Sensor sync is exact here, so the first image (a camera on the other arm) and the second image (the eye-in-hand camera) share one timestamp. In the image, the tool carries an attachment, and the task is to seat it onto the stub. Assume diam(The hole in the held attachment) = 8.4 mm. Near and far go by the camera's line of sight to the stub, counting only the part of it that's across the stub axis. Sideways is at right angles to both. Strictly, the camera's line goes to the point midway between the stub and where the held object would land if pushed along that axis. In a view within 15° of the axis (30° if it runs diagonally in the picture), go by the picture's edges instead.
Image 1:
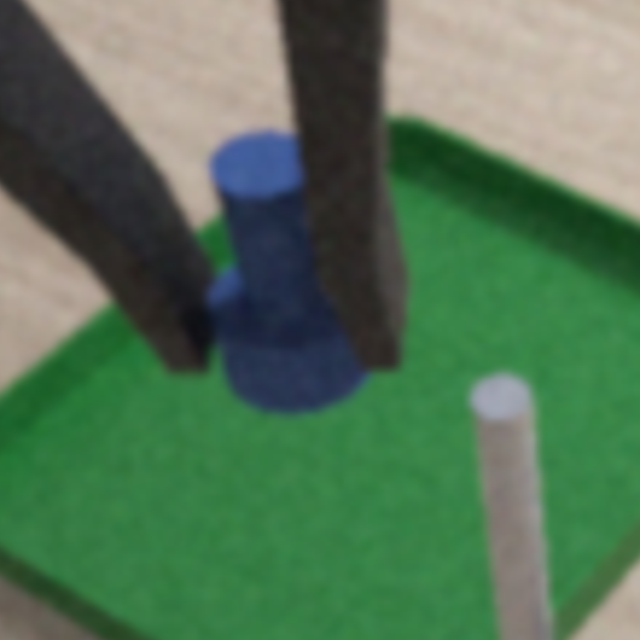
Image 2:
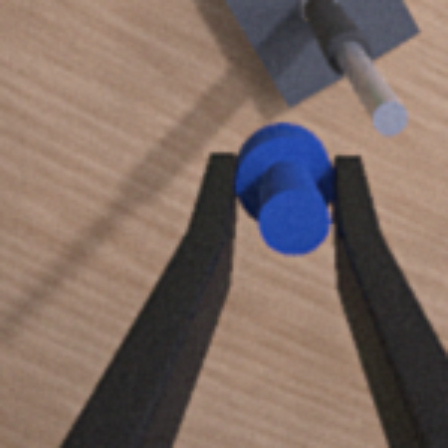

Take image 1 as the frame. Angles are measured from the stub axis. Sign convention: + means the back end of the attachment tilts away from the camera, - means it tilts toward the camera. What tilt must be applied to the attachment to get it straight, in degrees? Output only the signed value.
-3
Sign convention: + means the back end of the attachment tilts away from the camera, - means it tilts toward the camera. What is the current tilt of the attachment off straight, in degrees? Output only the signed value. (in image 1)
+3
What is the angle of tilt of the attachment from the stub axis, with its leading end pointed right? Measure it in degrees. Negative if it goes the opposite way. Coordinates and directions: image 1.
-1
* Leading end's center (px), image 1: [299, 363]
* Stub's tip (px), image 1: [501, 397]
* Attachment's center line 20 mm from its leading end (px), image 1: [277, 243]
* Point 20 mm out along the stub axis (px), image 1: [490, 290]
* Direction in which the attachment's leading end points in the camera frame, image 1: [-0.03, 0.68, 0.73]
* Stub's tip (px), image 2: [390, 118]
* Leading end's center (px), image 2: [282, 167]
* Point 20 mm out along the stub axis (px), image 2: [409, 147]
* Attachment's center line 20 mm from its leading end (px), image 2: [289, 199]
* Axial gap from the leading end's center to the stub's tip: 12 mm
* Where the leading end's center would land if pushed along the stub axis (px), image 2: [278, 148]
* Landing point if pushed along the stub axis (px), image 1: [313, 427]
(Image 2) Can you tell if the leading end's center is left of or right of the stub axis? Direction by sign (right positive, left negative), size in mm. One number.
-25
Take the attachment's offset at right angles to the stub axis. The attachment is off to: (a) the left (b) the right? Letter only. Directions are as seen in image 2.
a
